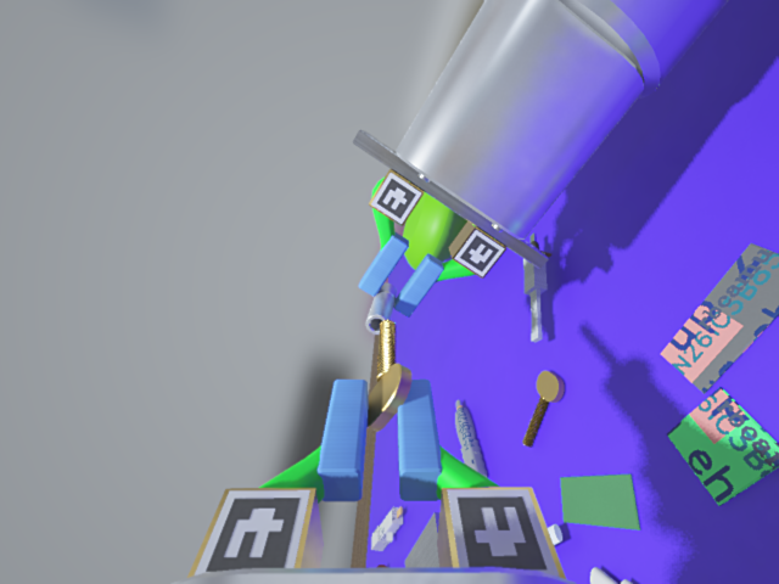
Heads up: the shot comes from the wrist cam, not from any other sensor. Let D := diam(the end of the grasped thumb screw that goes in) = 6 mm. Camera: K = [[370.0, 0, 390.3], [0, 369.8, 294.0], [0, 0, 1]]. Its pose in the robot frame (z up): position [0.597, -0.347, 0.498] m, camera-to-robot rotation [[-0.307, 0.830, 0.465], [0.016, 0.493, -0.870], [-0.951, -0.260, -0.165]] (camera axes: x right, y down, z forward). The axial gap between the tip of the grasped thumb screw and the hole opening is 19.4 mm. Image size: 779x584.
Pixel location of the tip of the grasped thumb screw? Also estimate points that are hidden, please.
[387, 326]
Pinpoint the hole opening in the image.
[377, 325]
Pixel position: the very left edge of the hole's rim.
[370, 323]
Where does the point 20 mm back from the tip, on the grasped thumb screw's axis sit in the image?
[387, 360]
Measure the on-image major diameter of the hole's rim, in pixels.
15
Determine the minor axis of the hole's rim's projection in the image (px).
13
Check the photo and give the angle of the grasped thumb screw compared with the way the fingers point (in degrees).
1
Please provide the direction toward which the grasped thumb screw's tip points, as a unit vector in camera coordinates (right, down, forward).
[0.01, -0.46, 0.89]
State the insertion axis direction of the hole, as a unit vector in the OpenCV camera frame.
[0.12, -0.45, 0.88]
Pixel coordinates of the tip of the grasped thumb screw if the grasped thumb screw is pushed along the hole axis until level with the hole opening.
[393, 301]
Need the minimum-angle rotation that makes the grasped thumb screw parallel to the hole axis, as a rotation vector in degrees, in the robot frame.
[6, 0, -1]
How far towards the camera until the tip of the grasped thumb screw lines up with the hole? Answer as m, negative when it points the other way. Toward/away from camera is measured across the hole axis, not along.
-0.013
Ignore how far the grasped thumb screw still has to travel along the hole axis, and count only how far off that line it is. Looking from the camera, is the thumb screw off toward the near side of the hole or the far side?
Near side
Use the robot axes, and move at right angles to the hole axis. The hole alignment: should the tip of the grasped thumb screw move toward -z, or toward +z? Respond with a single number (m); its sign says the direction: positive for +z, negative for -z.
0.003
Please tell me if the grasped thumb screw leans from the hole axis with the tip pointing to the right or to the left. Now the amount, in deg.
6° left
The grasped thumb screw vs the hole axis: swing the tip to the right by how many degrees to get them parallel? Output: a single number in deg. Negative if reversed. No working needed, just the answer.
6
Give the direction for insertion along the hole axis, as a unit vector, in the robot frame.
[0.00, -0.99, -0.14]
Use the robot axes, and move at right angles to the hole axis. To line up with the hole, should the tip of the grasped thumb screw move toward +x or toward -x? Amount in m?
0.014 m +x
